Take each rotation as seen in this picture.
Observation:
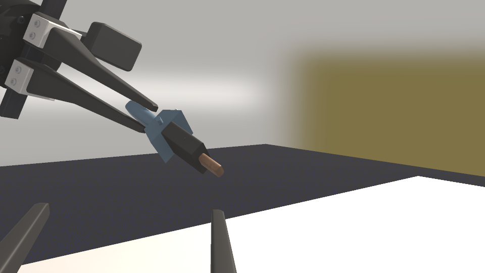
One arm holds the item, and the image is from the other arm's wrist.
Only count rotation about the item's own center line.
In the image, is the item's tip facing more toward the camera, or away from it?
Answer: toward
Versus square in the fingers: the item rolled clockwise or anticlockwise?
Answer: clockwise
